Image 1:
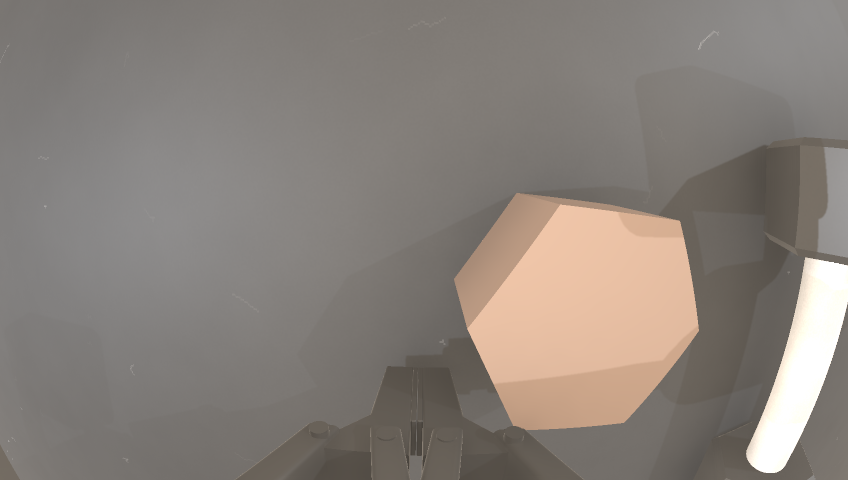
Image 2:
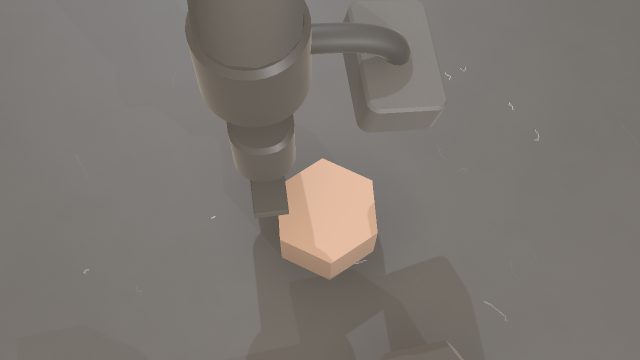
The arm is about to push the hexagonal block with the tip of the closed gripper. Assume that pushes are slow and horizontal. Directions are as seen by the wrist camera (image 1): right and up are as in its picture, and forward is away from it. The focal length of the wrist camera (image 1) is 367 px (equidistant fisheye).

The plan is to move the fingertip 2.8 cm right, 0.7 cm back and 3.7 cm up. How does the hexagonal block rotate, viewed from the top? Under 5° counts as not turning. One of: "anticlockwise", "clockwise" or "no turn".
clockwise

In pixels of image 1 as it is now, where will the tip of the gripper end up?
[516, 267]

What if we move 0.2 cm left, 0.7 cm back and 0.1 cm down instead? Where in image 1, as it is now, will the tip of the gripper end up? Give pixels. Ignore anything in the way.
[409, 395]

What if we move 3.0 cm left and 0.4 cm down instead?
[322, 391]

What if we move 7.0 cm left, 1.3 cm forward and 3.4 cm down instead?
[244, 437]
